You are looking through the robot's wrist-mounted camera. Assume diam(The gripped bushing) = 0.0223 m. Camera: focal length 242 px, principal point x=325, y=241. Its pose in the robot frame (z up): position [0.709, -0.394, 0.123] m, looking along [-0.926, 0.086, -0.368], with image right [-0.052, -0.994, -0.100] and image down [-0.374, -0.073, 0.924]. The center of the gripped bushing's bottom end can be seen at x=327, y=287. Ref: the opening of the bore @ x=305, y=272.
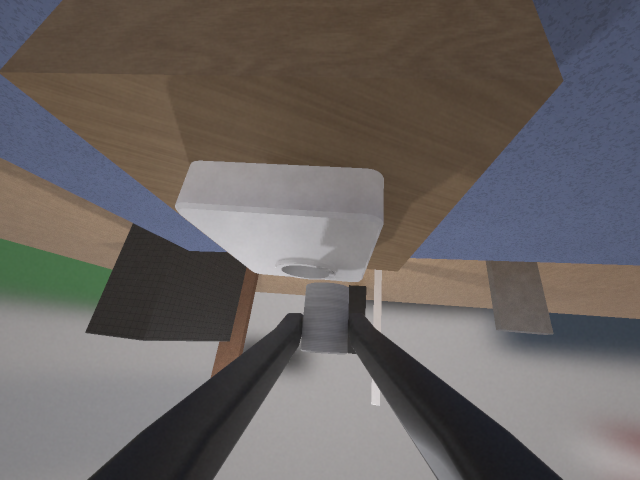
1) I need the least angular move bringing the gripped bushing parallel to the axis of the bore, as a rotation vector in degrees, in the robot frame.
[-2, -1, 0]
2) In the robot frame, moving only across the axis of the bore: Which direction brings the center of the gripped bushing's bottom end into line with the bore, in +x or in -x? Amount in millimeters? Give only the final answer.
0.5 mm +x
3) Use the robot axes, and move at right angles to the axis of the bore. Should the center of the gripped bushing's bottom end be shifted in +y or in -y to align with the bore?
+y
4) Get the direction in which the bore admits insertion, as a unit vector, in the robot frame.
[0.00, 0.00, -1.00]
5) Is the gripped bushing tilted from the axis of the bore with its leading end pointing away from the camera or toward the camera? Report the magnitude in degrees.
1 degree away
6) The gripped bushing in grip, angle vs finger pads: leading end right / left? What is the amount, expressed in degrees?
4 degrees right
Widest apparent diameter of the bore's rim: 48 px
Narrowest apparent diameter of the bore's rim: 12 px
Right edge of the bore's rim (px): x=329, y=275
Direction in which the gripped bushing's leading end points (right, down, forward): [0.07, -0.92, 0.38]
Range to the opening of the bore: 13.1 cm
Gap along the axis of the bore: 6.8 mm
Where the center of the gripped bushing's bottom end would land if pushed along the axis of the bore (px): x=328, y=274
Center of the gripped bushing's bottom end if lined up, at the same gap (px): x=303, y=285
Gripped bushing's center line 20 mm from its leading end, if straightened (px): x=323, y=327
